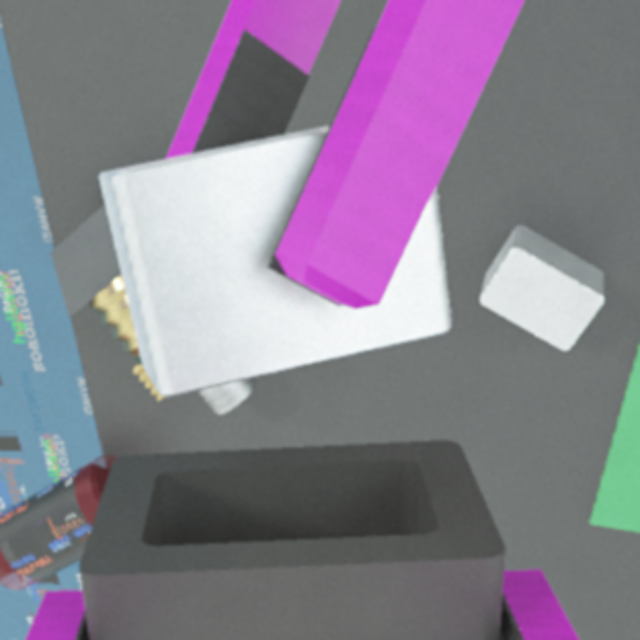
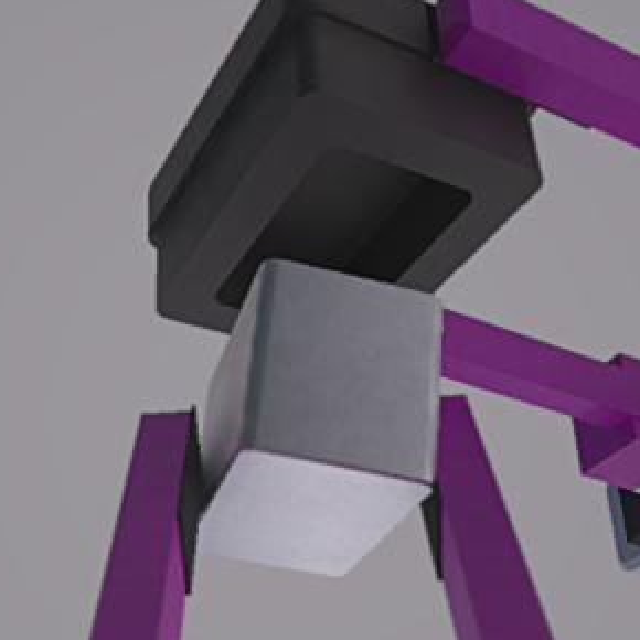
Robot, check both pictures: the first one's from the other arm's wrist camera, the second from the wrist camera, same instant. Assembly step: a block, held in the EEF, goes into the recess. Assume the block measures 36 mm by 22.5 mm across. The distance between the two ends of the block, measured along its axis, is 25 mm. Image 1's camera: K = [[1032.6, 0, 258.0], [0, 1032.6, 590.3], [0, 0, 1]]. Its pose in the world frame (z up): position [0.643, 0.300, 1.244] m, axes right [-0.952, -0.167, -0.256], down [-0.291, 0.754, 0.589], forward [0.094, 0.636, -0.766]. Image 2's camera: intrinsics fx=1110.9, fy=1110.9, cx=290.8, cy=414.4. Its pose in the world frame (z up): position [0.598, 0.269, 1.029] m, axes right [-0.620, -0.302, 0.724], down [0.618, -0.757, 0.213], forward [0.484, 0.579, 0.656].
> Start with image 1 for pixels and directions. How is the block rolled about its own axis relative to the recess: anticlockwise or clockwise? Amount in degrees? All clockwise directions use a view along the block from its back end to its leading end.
anticlockwise, 12.9 degrees
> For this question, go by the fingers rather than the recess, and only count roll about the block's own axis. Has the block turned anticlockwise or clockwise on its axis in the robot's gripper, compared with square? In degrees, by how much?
clockwise, 16.8 degrees
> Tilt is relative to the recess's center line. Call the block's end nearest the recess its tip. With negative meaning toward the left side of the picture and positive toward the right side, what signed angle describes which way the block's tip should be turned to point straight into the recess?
-7.6°
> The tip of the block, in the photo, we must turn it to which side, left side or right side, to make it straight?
left
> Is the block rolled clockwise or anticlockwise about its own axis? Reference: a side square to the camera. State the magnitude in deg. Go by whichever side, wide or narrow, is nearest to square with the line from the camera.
anticlockwise, 11.5 degrees
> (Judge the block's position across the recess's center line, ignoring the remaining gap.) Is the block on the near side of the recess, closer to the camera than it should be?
No
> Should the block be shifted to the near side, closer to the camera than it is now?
Yes
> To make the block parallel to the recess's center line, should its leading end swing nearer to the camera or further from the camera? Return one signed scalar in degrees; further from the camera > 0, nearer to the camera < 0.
5.4
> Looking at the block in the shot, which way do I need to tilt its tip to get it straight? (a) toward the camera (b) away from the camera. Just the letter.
b
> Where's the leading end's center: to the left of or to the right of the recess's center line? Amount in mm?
right, 1 mm
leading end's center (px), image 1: (289, 349)
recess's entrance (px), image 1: (288, 500)
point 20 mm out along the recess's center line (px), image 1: (281, 350)
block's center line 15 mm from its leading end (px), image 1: (268, 226)
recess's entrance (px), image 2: (337, 250)
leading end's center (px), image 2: (316, 346)
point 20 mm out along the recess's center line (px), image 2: (346, 369)
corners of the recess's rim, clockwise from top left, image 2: (329, 141), (480, 194), (343, 337), (209, 301)
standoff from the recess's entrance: 18 mm
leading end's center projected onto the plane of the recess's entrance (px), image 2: (308, 236)
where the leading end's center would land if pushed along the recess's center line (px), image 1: (295, 483)
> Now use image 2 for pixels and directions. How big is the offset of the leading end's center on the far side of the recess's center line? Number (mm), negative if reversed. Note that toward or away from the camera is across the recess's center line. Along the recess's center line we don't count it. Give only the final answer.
-4
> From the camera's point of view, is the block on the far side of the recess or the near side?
The near side
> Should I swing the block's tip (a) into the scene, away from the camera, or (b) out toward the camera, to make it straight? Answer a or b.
a
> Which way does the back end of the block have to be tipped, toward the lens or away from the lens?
Toward the lens
